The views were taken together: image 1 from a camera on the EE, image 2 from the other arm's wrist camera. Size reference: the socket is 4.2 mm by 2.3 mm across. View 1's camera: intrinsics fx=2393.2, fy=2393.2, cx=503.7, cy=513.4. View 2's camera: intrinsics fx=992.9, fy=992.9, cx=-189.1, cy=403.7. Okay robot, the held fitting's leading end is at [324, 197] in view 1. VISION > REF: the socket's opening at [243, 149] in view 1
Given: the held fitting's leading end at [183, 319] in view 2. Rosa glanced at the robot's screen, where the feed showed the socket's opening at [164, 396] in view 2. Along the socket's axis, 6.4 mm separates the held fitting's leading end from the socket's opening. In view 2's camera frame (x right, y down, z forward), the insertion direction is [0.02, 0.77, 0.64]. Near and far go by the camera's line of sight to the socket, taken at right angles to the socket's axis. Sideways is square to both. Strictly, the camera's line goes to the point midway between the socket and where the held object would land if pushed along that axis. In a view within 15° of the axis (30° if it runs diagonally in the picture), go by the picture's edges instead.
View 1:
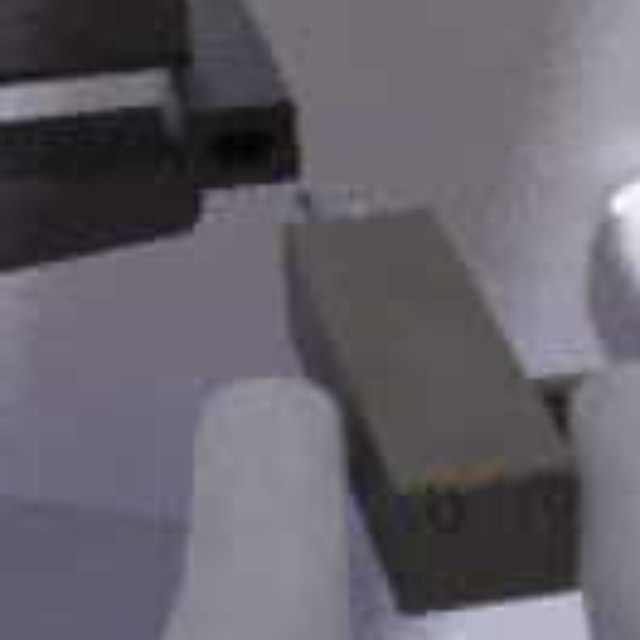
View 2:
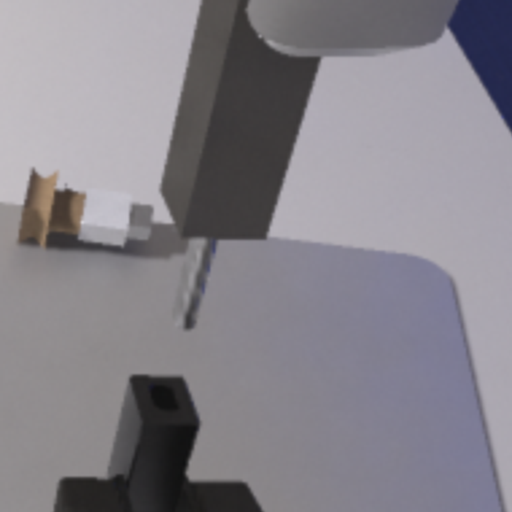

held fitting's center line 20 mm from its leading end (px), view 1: [386, 328]
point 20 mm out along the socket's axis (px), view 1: [294, 270]
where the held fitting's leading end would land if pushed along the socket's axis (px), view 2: [169, 371]
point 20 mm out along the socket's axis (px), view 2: [211, 218]
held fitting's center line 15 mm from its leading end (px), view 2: [219, 181]
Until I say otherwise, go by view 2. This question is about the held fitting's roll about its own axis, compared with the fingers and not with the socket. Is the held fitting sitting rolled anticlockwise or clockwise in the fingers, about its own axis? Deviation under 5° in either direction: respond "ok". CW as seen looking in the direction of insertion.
ok
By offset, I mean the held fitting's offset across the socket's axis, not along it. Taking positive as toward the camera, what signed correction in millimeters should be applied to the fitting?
+4.4 mm
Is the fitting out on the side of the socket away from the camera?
Yes
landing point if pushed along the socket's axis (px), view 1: [307, 161]
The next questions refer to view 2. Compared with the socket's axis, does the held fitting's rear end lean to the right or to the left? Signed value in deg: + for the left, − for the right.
0
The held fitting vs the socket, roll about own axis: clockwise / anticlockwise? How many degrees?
0°
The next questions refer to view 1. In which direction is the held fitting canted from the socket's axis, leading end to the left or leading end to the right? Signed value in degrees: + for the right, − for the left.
0
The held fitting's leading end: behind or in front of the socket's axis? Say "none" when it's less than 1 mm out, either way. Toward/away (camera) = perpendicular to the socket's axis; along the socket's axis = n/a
behind
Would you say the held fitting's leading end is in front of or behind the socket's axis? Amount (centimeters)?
0.27 cm behind
